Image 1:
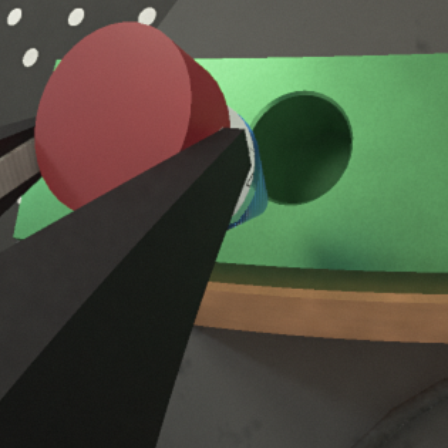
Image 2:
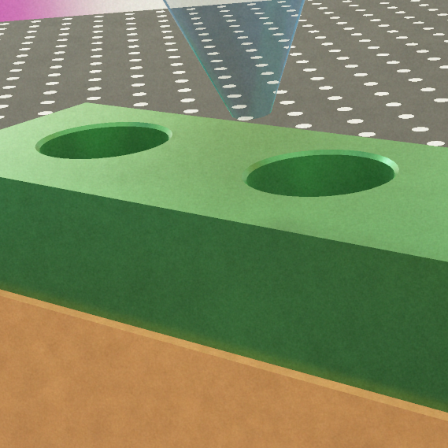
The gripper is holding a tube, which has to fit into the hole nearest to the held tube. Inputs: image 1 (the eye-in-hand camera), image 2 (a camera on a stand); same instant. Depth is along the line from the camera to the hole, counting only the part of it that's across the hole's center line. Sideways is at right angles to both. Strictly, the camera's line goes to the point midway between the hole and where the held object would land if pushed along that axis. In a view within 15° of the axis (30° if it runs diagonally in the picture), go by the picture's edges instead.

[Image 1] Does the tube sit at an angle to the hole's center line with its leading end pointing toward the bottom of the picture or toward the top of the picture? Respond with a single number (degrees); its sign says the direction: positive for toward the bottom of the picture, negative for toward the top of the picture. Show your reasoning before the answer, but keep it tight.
Leading end at (254, 201)
50 mm back along its center line: (128, 127)
If it were straight, that would be at (133, 105)
The difference has a component of 19.3 px toward the bottom of the picture
At about 5.65 px/mm, that's 19.3 / 5.65 = 3.4 mm
Its tail end leans asin(3.4 / 50) = 4° that way, so its leading end points toward the top of the picture
=> -4
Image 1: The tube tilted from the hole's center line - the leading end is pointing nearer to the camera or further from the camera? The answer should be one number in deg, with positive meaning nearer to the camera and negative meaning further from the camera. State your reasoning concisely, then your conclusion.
Leading end at (254, 201)
50 mm back along its center line: (128, 127)
If it were straight, that would be at (133, 105)
The difference has a component of 9.5 px nearer to the camera
At about 4.38 px/mm, that's 9.5 / 4.38 = 2.2 mm
Its tail end leans asin(2.2 / 50) = 3° that way, so its leading end points further from the camera
=> -3
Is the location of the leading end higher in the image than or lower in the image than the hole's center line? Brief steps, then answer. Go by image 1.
Leading end at (254, 201), hole at (296, 146)
Gap along the axis ≈ 16.2 mm
Pushed straight in, it lands at (283, 222)
Its miss has a component of 66.4 px toward the bottom of the picture
Scale that way ≈ 4.0 px/mm
Offset = 66.4 / 4.0 = 16.6 mm
=> Lower
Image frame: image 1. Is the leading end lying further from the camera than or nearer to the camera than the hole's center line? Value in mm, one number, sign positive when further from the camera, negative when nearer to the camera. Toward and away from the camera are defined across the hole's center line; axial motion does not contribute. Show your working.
Image 1: leading end at (254, 201), hole at (296, 146)
Image 2: leading end at (251, 113), hole at (320, 171)
Let g be the gap along the axis, d the offset away from image 1's camera, and s the offset downward in image 1
s ≈ 16.6 mm
In image 1 it looks -1.4 mm out along the axis: 0.53 g + 0.84 d - 0.06 s = -1.4
In image 2 it looks 10.8 mm out along the axis: 0.96 g + 0.27 d - 0.11 s = 10.8
Solving: g = 16.2 mm, d = -10.7 mm
=> -10.7
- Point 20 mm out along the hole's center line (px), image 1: (262, 113)
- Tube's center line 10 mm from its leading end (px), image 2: (244, 56)
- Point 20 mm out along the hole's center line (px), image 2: (315, 69)
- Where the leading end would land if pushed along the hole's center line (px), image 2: (257, 200)
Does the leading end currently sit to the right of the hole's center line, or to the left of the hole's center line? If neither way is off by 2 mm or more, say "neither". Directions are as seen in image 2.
Left
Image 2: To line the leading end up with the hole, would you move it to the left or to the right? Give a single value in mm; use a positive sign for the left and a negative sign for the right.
-12.0
